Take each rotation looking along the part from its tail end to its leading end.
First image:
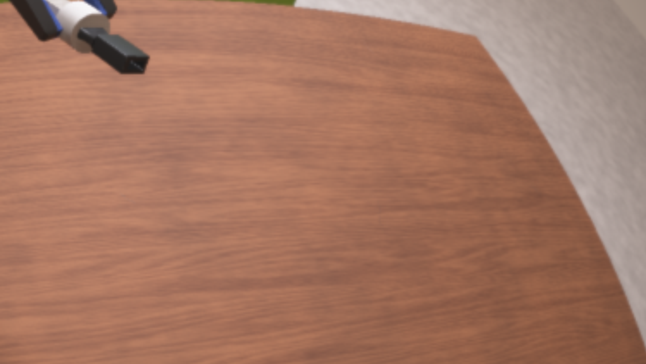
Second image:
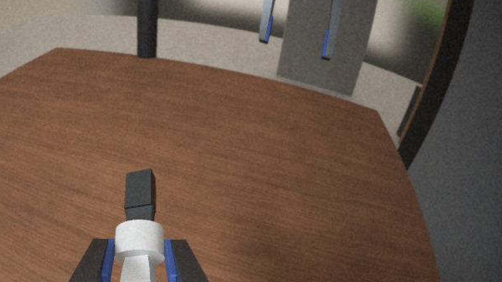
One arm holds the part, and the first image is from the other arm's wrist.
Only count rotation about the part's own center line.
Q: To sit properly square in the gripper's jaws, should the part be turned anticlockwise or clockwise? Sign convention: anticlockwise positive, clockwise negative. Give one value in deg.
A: -19.4
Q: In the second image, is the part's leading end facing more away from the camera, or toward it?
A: away
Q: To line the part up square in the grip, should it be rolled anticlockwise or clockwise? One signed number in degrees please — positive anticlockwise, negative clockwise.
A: -19.4
